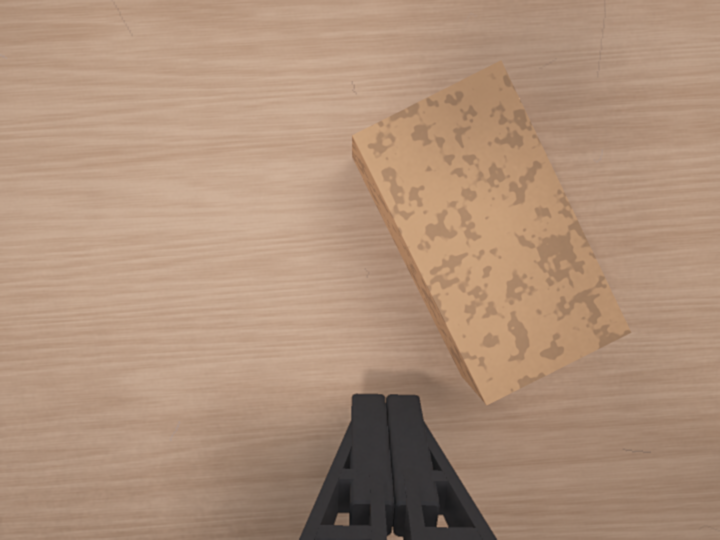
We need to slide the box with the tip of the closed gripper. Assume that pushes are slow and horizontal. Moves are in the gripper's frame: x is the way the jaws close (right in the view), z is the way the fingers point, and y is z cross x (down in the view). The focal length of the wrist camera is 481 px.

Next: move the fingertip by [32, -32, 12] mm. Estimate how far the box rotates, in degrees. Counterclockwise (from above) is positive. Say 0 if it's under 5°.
37
